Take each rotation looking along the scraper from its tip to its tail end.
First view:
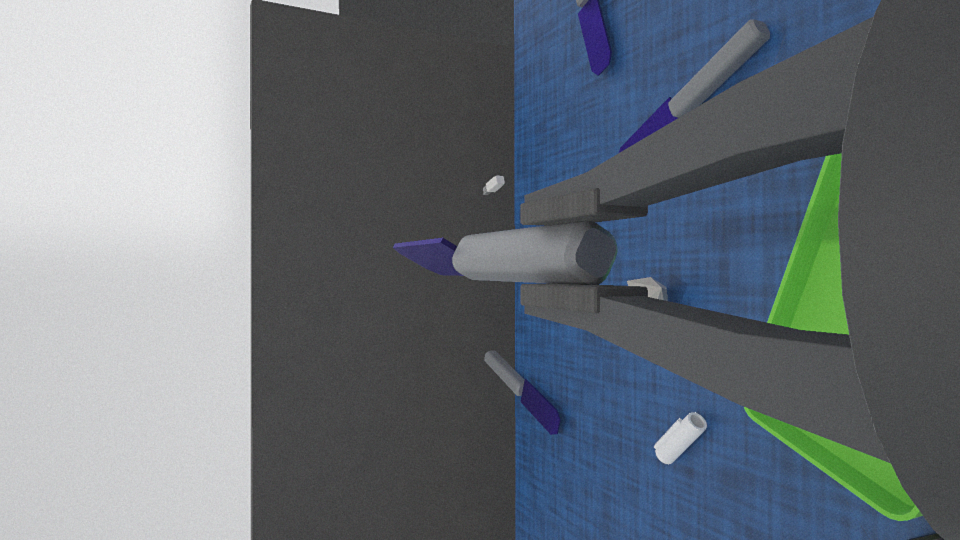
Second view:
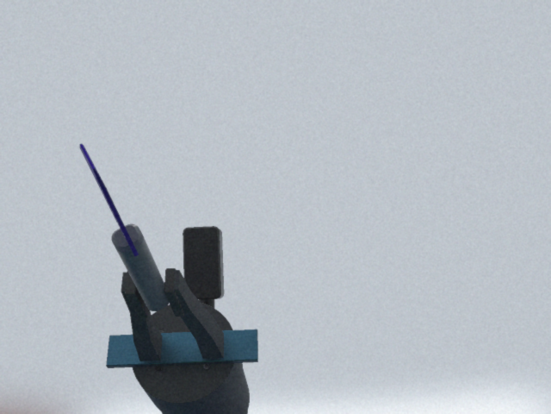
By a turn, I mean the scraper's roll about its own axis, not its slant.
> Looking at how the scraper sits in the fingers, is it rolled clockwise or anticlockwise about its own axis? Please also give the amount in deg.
28 degrees anticlockwise
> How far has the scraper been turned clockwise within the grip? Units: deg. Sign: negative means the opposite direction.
-28
